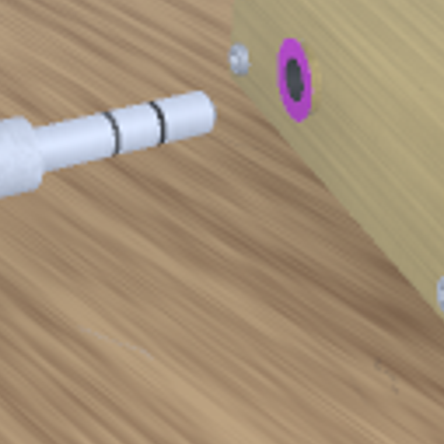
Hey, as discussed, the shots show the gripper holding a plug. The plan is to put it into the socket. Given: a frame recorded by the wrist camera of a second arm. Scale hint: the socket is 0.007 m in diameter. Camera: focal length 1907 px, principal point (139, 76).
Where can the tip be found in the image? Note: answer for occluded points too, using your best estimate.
(208, 110)

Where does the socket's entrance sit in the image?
(294, 79)

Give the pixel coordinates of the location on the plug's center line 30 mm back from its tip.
(26, 153)

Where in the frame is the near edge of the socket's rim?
(303, 78)

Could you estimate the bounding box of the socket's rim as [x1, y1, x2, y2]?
[285, 57, 303, 102]

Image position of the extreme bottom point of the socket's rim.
(297, 102)

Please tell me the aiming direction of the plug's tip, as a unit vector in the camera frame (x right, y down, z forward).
[0.87, -0.19, 0.46]

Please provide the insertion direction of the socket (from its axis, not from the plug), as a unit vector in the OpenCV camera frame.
[0.94, -0.12, 0.32]

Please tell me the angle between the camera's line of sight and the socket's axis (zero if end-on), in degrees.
67°

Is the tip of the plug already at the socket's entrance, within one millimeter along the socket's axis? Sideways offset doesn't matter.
no

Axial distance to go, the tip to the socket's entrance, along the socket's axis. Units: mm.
17 mm

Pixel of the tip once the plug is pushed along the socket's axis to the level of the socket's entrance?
(311, 97)

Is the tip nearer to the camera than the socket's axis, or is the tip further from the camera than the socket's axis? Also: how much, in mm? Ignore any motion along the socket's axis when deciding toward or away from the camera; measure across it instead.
nearer, 6 mm

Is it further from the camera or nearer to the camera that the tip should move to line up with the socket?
further

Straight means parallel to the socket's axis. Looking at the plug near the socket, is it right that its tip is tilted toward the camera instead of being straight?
No

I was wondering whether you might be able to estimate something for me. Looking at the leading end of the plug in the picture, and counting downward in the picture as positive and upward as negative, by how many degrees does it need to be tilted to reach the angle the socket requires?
+5°

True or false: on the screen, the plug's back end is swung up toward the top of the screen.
False

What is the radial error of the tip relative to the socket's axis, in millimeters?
7 mm
